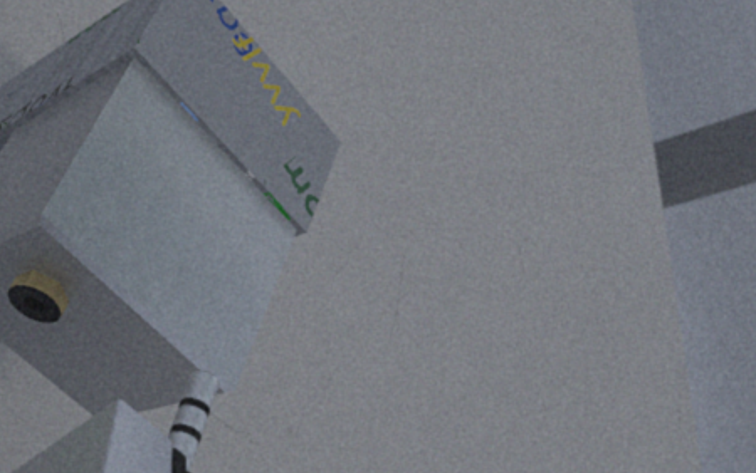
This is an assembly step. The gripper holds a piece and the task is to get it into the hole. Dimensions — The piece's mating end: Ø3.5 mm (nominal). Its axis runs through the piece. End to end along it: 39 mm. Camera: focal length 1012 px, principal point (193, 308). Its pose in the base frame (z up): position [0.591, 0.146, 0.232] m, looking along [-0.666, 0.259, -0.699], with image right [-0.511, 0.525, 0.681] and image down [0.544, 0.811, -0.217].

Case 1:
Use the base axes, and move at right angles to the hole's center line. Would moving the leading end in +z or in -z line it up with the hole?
-z
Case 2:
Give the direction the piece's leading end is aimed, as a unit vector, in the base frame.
[-0.95, -0.32, -0.05]
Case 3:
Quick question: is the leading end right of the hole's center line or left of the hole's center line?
right
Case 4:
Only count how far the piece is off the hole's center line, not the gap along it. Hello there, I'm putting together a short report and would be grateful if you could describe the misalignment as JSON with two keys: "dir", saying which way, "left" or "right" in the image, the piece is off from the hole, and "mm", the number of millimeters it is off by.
{"dir": "right", "mm": 25.1}
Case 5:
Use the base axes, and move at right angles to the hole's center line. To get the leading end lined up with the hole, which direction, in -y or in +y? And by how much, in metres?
+y, 0.0001 m
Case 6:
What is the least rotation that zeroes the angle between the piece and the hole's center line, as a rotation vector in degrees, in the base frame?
[-1, 3, -2]
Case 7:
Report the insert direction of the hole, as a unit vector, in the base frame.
[-0.96, -0.30, 0.00]
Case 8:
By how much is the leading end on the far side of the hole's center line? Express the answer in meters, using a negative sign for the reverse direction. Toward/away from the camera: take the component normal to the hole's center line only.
-0.0479
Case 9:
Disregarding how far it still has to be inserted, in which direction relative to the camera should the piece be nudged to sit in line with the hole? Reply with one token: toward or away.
away
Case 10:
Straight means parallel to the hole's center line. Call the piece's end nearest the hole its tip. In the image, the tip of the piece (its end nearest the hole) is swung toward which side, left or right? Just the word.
left
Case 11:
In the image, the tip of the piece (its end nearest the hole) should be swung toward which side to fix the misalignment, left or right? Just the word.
right
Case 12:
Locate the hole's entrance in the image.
(34, 304)
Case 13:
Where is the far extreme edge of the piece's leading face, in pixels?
(202, 381)
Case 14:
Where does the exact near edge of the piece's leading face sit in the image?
(208, 371)
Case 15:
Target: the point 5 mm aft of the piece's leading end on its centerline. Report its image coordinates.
(193, 412)
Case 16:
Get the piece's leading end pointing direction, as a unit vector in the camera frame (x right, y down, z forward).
[0.28, -0.76, 0.58]
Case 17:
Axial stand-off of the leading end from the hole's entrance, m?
0.0267 m
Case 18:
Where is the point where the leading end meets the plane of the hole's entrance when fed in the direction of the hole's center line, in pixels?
(273, 211)
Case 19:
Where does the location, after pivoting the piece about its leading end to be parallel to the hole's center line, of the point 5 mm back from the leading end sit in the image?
(190, 412)
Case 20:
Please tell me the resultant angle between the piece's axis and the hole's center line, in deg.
3°
